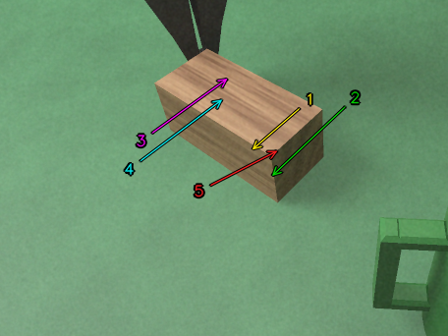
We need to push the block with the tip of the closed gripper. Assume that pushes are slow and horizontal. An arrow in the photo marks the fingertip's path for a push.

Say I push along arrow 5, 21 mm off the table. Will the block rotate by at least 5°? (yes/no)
yes
